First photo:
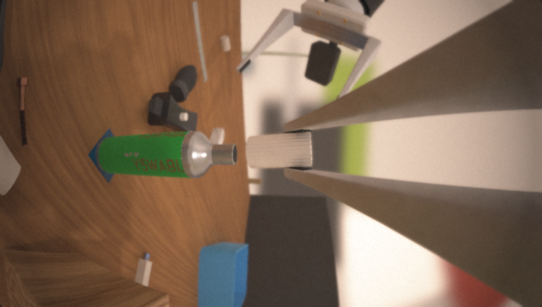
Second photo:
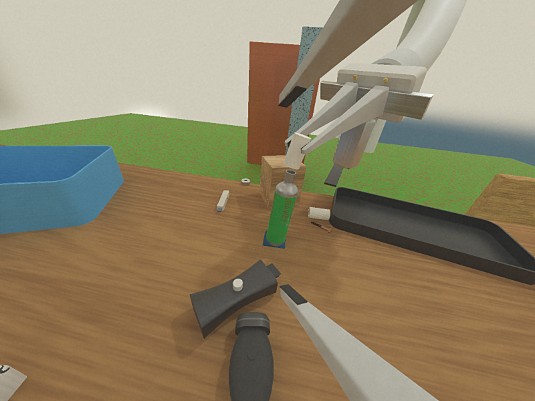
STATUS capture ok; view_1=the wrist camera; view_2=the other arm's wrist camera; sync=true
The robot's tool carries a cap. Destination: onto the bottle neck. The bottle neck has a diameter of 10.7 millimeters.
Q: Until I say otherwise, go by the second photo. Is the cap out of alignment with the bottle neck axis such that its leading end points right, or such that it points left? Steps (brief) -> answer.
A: Leading end at (291, 165)
30 mm back along its center line: (302, 136)
If it were straight, that would be at (298, 135)
The difference has a component of 4.5 px right
At about 1.07 px/mm, that's 4.5 / 1.07 = 4.2 mm
Its tail end leans asin(4.2 / 30) = 8° that way, so its leading end points left
Final answer: left
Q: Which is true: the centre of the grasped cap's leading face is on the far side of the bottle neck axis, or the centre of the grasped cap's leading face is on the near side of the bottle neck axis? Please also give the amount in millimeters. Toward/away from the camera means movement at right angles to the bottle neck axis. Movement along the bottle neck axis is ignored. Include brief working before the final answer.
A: The second photo: leading end at (291, 165), bottle neck at (291, 172)
The first photo: leading end at (251, 152), bottle neck at (235, 154)
Let g be the gap along the axis, d the offset away from the second photo's camera, and s the offset to the right in the second photo
s ≈ -1.5 mm
In the second photo it looks 6.1 mm out along the axis: 0.93 g + 0.37 d = 6.1
In the first photo it looks -0.9 mm across the axis (down is positive): 0.64 d - 0.77 s = -0.9
Solving: g = 7.8 mm, d = -3.2 mm
Final answer: 3.2 mm to the near side
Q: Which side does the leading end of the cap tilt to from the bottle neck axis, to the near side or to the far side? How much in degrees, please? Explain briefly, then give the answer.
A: If it were straight, the cap would be seen about 70° from end-on
It's seen about 76° from end-on
Its tail end leans 76 - 70 = 6° to the far side, so its leading end points to the near side
Final answer: 6 degrees to the near side
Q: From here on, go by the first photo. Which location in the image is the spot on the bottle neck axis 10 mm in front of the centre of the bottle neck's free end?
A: (254, 154)
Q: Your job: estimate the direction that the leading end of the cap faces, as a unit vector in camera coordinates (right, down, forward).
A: [-0.97, 0.05, 0.22]
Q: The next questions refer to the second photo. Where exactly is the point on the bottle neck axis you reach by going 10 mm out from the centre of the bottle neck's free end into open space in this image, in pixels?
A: (293, 163)
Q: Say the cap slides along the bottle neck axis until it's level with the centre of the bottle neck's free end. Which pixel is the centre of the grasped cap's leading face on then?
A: (289, 172)
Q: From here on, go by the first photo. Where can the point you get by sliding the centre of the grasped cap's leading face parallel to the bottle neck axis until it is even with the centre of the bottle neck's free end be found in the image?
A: (236, 152)
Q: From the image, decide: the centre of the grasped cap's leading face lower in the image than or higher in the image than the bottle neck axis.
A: higher
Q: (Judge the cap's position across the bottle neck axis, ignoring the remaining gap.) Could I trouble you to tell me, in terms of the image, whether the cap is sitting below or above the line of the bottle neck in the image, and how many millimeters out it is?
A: Above, 0.9 mm
